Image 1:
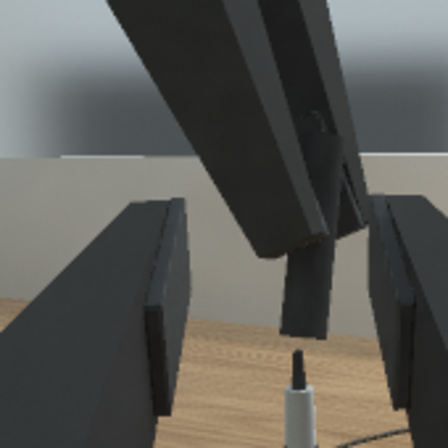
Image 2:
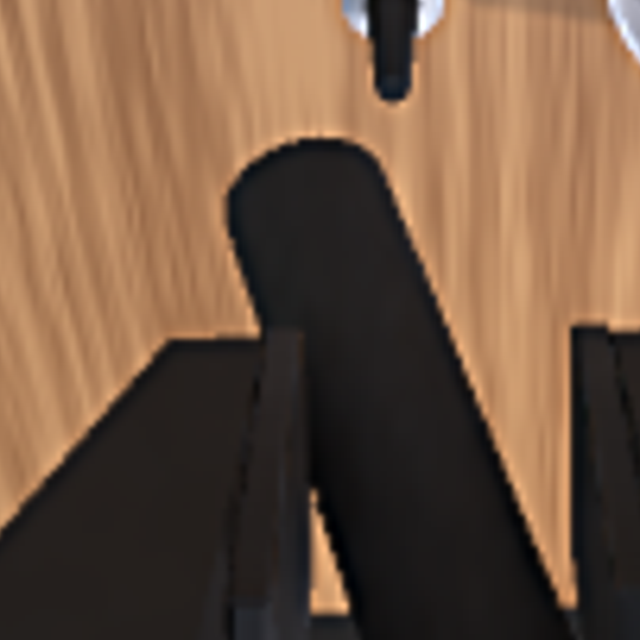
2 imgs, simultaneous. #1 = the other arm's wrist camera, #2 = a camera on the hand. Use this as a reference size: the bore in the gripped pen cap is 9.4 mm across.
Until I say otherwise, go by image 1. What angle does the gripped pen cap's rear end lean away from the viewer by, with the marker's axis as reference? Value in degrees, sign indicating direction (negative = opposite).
13
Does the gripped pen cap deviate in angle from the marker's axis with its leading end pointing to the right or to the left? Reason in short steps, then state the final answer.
Leading end at [302, 337]
50 mm back along its center line: [321, 146]
If it were straight, that would be at [297, 141]
The difference has a component of 24.7 px to the right
At about 3.9 px/mm, that's 24.7 / 3.9 = 6.3 mm
Its rear end leans asin(6.3 / 50) = 7° that way, so its leading end points to the left
So: Left
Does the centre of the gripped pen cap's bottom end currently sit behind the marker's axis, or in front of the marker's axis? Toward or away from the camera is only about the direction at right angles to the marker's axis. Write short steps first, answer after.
Image 1: leading end at [302, 337], marker at [298, 350]
Image 2: leading end at [305, 199], marker at [392, 90]
Let g be the gap along the axis, d the offset away from image 1's camera, and s the offset to the right in image 1
s ≈ 1.4 mm
In image 1 it looks 3.2 mm out along the axis: 0.97 g + 0.25 d = 3.2
In image 2 it looks -6.3 mm across the axis (right is positive): 0.84 d + 0.54 s = -6.3
Solving: g = 5.5 mm, d = -8.4 mm
So: In front
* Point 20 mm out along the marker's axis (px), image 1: [295, 276]
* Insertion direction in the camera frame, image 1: [0.03, 1.00, 0.09]
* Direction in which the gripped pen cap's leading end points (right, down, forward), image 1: [-0.10, 0.99, -0.13]
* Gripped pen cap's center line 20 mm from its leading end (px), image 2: [376, 393]
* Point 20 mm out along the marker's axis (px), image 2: [393, 284]
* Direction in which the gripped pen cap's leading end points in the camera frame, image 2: [-0.29, -0.70, 0.66]
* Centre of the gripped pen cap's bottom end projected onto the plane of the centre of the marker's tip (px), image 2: [307, 148]
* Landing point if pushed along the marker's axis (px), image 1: [303, 359]
